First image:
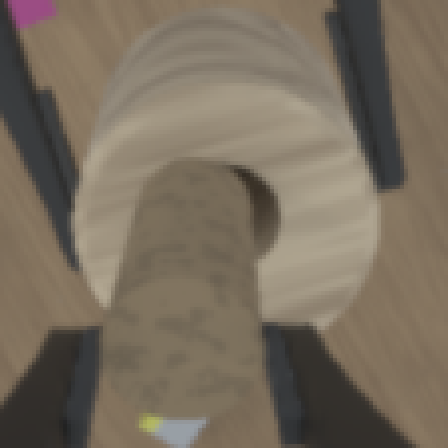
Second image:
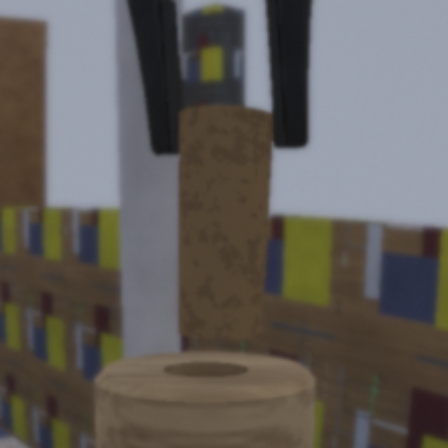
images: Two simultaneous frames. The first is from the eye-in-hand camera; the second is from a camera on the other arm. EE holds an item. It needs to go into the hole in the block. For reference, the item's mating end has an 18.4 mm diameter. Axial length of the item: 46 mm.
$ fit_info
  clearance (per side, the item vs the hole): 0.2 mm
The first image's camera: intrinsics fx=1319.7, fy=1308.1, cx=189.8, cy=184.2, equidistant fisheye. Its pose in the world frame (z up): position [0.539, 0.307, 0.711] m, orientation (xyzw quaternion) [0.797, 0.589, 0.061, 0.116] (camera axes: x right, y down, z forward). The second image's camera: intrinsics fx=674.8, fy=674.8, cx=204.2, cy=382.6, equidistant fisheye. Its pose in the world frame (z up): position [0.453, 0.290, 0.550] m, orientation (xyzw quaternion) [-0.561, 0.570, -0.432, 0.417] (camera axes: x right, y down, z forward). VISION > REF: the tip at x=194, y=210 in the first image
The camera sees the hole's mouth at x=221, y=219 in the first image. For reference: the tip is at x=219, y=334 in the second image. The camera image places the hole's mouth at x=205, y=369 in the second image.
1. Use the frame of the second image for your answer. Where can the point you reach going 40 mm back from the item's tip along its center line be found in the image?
x=226, y=141
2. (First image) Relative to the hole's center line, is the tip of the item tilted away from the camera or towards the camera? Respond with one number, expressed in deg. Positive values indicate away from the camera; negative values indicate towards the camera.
-1.3
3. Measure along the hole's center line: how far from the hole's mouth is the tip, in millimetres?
8.3 mm
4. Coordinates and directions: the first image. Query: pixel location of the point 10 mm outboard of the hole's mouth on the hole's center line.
x=222, y=243
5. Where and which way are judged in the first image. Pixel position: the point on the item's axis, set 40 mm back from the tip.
x=183, y=330
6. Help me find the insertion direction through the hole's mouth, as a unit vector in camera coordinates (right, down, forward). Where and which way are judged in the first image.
[0.01, -0.33, 0.94]
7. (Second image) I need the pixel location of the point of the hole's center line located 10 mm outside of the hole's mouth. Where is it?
x=205, y=323
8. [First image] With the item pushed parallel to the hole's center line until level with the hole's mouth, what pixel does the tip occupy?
x=194, y=192
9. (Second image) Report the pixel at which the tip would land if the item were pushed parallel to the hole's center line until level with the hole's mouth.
x=219, y=374
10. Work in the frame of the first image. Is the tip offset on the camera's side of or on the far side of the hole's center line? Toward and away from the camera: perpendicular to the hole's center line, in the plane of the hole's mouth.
Camera's side
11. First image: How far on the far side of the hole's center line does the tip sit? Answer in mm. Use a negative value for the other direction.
-4.7
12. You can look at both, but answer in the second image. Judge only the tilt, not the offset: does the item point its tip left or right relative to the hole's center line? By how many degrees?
Left, 1.8°
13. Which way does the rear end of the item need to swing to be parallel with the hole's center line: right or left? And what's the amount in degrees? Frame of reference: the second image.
Left, 1.8°
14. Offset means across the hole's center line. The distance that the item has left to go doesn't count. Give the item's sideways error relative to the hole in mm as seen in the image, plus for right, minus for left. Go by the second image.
+2.9 mm
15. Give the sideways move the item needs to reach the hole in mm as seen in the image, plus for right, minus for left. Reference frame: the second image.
-2.9 mm
